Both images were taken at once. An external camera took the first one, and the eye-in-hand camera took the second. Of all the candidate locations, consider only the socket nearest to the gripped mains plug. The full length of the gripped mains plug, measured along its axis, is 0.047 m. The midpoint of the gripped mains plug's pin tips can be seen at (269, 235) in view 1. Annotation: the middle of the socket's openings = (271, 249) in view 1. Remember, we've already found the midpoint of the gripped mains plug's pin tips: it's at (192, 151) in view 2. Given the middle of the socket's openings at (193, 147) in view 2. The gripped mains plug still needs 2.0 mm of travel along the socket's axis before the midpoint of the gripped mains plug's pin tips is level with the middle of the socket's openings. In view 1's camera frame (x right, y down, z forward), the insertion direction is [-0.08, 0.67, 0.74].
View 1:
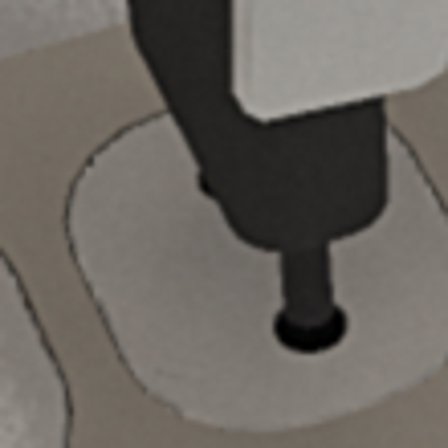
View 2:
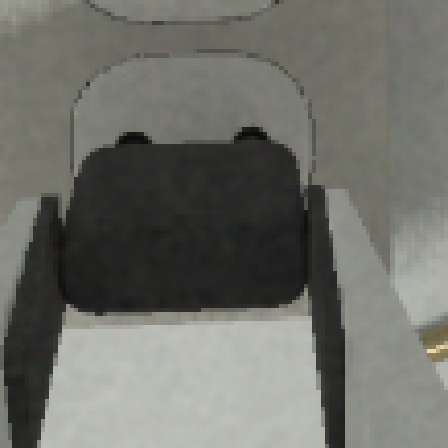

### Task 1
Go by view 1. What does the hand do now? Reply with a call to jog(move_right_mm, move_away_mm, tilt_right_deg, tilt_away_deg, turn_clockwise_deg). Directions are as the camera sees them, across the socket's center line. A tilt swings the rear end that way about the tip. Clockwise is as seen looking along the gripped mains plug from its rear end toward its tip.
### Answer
jog(0.0, 0.0, 0, 0, 0)
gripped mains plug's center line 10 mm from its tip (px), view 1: (262, 158)
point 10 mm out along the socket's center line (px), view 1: (264, 173)
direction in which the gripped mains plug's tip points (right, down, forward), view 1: [-0.08, 0.67, 0.74]
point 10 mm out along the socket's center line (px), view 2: (191, 167)
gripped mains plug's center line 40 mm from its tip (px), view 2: (185, 247)
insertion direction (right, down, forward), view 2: [-0.07, -0.28, 0.96]
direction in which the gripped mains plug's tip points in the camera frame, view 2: [-0.07, -0.28, 0.96]
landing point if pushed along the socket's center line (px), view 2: (192, 147)
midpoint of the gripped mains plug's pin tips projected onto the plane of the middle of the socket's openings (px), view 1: (270, 250)
